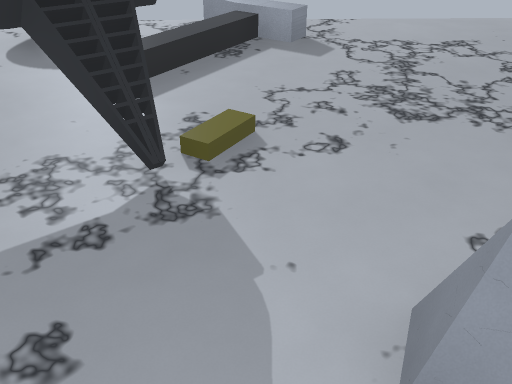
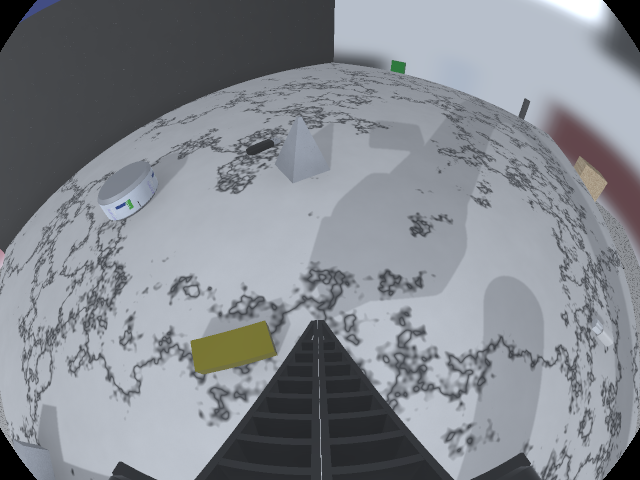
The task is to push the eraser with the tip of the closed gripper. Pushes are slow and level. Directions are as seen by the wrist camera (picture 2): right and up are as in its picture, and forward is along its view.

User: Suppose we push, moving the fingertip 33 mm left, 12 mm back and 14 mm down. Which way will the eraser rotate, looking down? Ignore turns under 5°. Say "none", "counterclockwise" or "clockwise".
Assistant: clockwise

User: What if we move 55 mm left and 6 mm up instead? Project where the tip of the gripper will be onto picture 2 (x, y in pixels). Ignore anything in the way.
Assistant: [231, 312]
